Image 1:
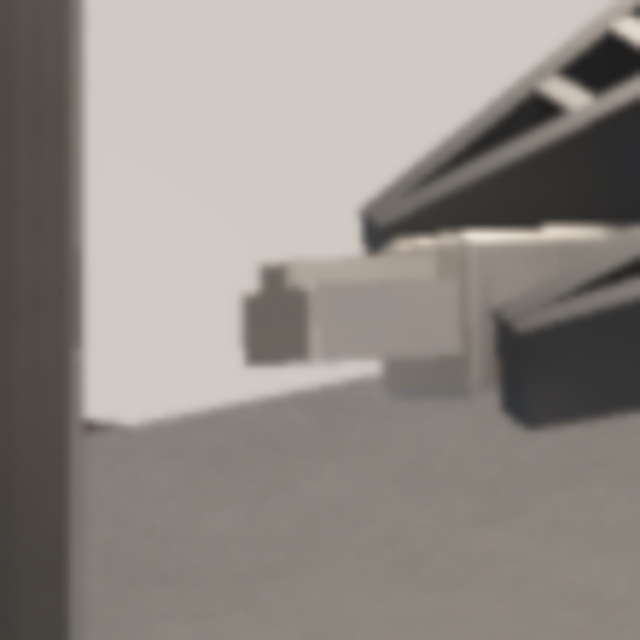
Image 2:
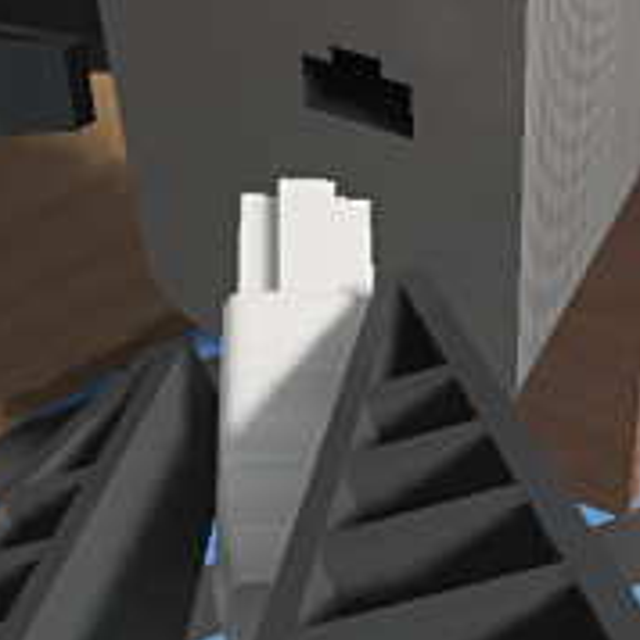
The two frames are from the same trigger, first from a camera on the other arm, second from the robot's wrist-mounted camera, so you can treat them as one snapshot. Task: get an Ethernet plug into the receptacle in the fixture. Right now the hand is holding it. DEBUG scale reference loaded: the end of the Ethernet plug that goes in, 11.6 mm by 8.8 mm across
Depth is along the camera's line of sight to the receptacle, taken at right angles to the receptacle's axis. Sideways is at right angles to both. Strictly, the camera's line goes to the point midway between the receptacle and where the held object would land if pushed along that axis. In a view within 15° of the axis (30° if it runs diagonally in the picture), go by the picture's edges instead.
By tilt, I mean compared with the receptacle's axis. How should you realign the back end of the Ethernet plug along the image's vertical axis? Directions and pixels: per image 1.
Tilt it down
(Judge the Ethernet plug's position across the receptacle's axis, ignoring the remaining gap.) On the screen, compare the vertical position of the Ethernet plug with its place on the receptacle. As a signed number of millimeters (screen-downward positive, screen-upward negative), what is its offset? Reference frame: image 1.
+1.0 mm
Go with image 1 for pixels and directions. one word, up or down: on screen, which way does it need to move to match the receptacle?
up
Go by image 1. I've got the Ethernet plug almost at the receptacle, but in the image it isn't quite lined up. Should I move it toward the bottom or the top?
top
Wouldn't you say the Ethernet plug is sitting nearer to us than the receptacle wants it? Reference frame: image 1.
No
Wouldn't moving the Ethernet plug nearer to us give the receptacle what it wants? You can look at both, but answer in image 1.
Yes
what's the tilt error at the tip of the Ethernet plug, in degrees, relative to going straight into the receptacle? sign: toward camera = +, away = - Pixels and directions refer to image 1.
+28°
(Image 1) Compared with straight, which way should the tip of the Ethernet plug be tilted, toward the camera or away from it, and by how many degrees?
Away from the camera, 28°
